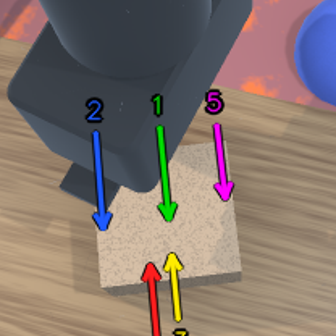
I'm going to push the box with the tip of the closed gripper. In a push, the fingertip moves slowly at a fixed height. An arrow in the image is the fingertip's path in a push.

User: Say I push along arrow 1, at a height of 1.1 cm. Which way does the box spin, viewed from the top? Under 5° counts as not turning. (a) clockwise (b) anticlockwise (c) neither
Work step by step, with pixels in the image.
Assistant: The push goes from (159, 127) to (168, 218).
In the image, it goes mostly down.
The center of mass is at (168, 220).
The push's line passes through the center of mass.
Pushing down, through the center of mass, slides it with almost no turn.
Answer: c
